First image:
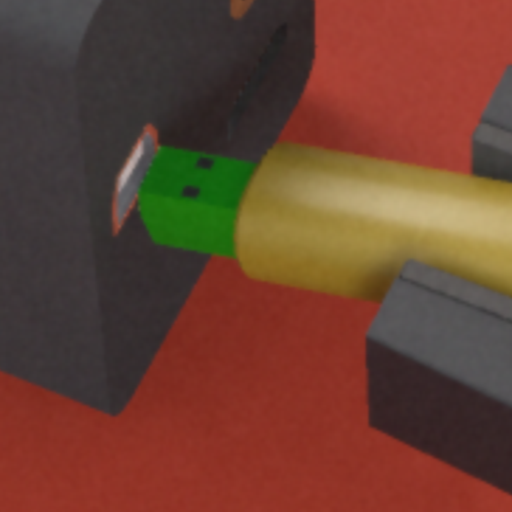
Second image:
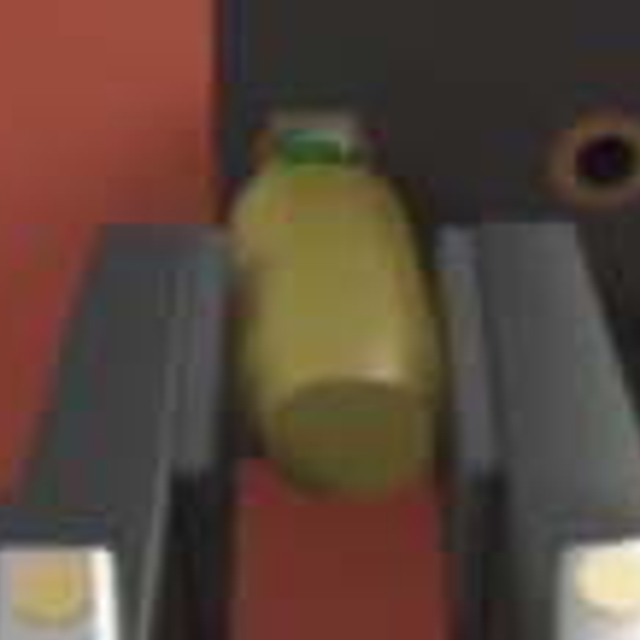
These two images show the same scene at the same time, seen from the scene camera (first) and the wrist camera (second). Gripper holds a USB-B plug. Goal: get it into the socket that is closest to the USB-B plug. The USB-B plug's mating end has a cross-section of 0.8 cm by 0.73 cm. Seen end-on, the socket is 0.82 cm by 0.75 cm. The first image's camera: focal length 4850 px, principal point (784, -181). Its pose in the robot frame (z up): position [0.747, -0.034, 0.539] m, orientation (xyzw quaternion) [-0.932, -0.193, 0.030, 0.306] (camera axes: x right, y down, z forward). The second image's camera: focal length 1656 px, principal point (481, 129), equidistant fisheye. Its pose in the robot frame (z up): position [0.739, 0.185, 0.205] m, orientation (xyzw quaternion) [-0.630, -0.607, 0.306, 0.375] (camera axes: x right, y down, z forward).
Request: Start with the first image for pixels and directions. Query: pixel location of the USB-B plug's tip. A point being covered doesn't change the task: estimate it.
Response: (157, 189)

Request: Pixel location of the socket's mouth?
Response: (134, 174)

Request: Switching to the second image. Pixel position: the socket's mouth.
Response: (314, 156)

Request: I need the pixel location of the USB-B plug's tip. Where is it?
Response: (311, 179)

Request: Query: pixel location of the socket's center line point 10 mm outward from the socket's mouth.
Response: (313, 221)

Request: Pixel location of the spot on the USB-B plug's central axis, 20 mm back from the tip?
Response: (322, 263)

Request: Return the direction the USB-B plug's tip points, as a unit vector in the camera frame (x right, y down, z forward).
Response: [-0.14, -0.30, 0.94]

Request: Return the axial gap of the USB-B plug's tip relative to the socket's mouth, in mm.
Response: 3

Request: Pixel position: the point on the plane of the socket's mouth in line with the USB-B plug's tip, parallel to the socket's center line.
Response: (311, 163)

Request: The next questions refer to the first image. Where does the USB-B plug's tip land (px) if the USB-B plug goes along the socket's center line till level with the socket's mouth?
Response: (134, 179)

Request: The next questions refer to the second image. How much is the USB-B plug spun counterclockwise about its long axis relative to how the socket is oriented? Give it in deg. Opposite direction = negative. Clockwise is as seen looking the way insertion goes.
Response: 1

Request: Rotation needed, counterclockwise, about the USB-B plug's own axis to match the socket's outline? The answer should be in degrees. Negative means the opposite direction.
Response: -1

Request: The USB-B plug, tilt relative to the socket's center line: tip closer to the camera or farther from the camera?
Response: farther

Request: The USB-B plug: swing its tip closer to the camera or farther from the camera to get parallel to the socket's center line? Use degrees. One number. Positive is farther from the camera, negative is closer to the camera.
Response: -15

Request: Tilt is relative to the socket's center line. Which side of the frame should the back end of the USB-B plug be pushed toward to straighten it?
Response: Left

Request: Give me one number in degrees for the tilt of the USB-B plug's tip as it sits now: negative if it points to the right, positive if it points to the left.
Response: +3°
